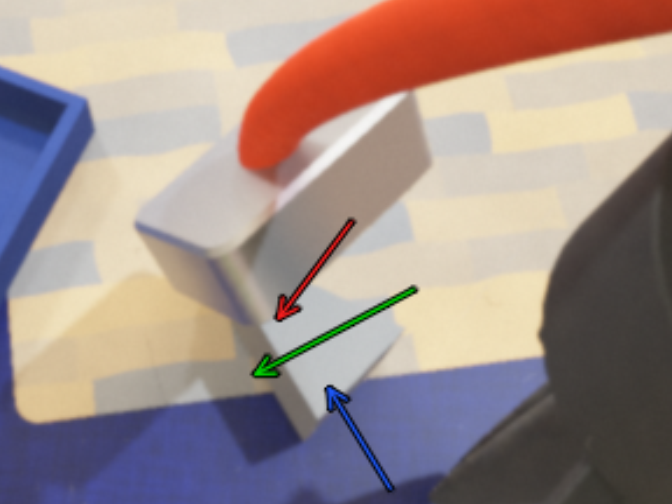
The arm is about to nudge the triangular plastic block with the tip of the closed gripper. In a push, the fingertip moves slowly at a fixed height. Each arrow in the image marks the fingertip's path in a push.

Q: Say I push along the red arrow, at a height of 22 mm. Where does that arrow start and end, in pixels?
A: From [351, 221] to [279, 317]

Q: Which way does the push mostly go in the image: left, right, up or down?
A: down

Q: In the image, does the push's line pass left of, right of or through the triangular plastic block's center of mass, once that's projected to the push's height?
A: Left of it

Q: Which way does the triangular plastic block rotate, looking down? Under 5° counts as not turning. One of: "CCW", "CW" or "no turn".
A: CCW
